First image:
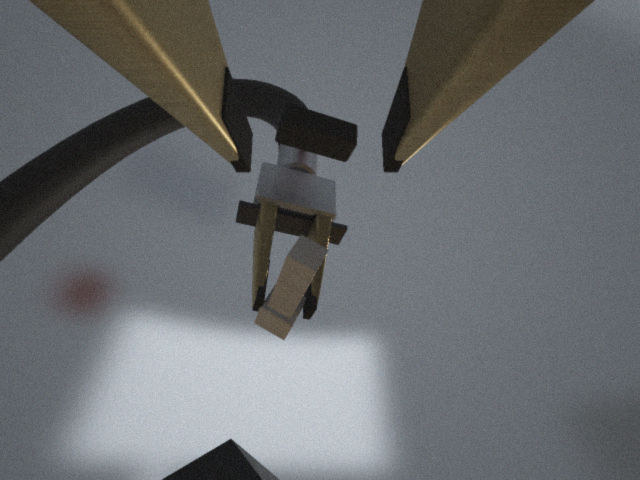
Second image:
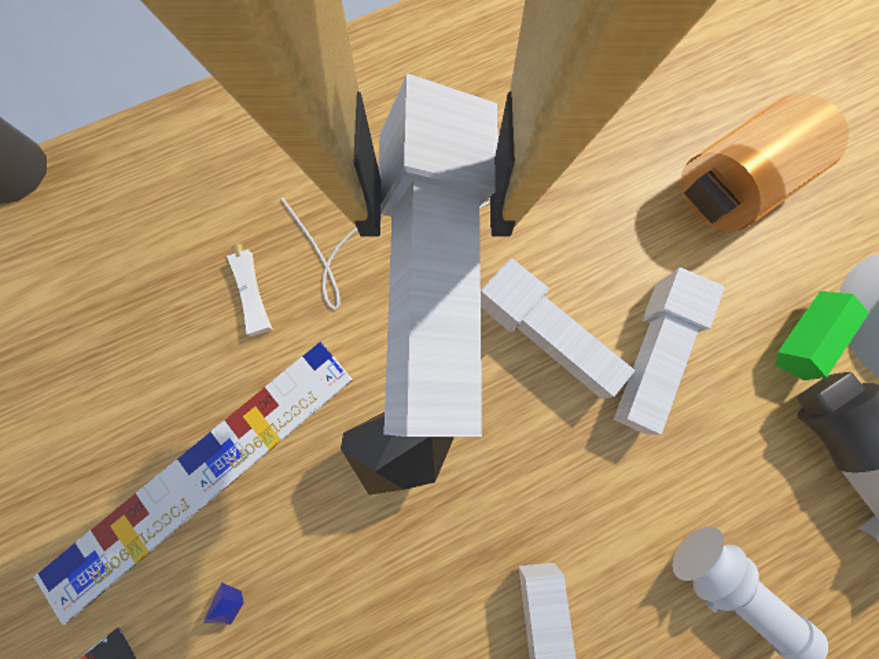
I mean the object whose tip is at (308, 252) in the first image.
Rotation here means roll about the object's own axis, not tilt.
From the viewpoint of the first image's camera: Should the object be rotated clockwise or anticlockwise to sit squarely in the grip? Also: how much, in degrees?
23° anticlockwise
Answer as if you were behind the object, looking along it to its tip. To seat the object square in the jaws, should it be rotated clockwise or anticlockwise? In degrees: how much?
23° clockwise
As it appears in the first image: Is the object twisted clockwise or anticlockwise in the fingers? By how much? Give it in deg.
23° clockwise
